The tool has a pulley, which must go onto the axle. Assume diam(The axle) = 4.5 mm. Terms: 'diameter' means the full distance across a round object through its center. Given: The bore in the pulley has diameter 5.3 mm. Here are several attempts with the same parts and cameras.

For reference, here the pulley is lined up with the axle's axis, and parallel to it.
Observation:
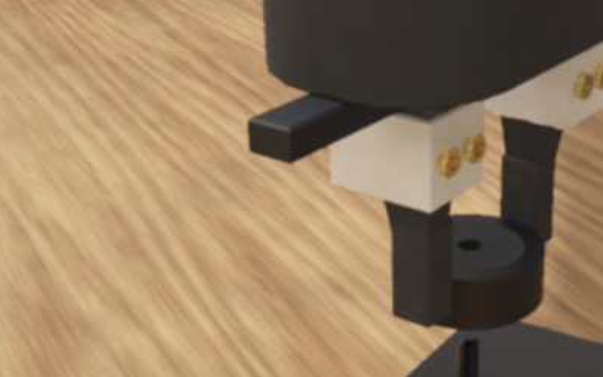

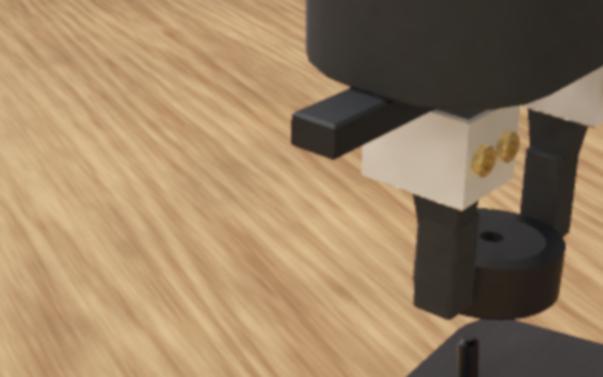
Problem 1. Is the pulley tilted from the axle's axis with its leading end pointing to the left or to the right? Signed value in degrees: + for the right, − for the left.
-5
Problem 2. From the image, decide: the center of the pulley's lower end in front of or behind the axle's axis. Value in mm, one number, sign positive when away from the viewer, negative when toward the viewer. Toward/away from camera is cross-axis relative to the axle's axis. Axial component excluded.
1.5
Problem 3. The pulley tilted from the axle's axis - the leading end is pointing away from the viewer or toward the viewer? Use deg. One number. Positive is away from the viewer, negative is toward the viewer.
-2
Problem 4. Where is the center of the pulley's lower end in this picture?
(485, 287)

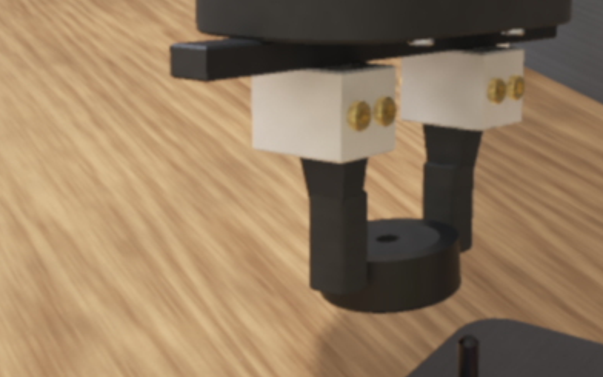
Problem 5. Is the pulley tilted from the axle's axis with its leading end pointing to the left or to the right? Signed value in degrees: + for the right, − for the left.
3
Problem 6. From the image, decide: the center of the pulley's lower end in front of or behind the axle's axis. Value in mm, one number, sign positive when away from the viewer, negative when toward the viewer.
11.6
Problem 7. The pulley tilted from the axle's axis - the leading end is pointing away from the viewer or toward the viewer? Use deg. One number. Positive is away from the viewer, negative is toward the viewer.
-8
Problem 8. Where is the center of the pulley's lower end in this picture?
(391, 289)

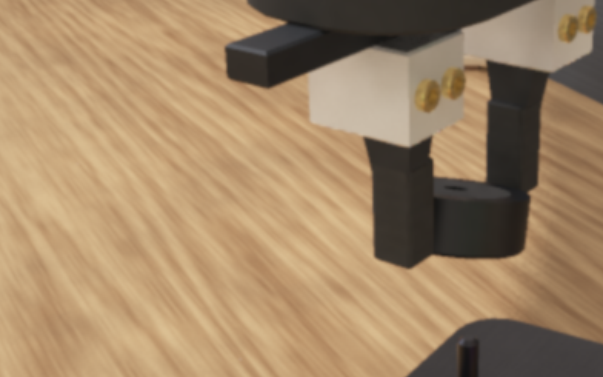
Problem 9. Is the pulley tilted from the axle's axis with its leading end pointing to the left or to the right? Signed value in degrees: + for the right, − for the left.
-5
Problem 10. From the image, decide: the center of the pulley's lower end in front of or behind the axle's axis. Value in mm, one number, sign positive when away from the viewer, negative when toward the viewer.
2.6
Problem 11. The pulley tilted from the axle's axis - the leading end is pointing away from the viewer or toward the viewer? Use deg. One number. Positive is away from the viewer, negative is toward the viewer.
-15
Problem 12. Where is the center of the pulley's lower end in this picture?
(450, 243)

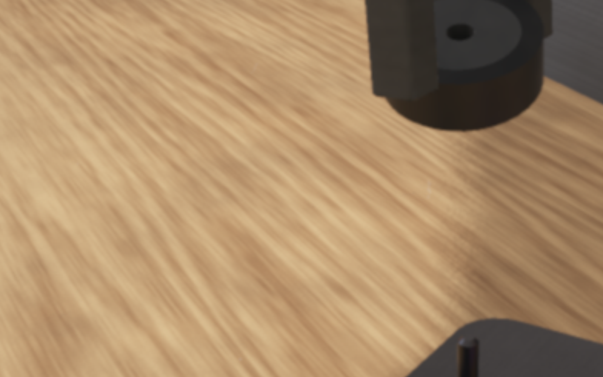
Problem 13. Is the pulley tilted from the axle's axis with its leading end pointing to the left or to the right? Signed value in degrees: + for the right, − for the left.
3
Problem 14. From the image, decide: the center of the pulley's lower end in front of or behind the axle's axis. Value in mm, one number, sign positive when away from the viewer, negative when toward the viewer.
-3.6
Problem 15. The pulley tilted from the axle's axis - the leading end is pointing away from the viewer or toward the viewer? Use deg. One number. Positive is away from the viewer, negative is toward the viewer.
20
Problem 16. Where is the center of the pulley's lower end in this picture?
(462, 82)
